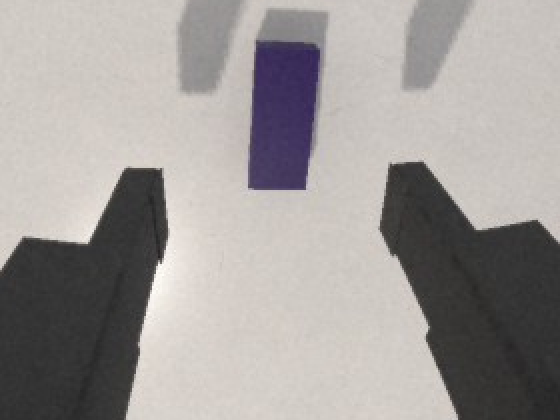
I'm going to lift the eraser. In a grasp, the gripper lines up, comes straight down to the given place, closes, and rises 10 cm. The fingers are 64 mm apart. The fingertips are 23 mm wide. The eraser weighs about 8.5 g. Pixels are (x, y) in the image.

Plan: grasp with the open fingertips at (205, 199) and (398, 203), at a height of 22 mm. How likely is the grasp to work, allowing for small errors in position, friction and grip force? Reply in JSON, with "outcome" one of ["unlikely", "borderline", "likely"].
{"outcome": "unlikely"}
